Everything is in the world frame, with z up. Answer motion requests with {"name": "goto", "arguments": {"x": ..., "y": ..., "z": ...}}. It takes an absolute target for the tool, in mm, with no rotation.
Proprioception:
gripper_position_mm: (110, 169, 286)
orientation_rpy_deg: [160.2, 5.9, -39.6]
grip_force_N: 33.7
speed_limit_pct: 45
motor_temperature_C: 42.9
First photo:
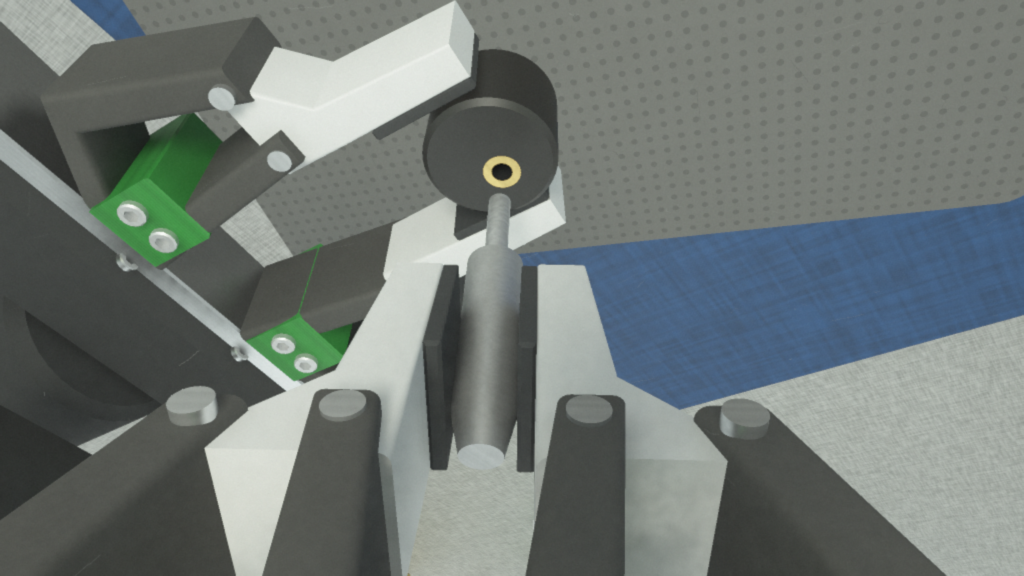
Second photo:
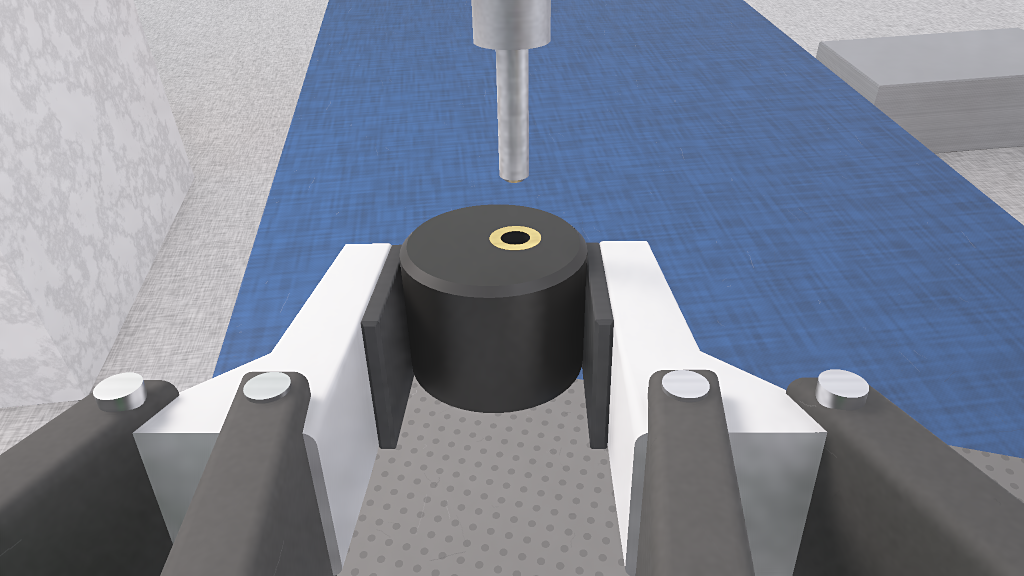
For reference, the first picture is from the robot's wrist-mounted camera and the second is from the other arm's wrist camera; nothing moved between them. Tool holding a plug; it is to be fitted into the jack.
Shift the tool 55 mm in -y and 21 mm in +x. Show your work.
Now at (110, 169, 286)
Move by (21, -55, 0)
x: 110 + 21 = 131
y: 169 - 55 = 114
z: 286 + 0 = 286
Final answer: {"name": "goto", "arguments": {"x": 131, "y": 114, "z": 286}}
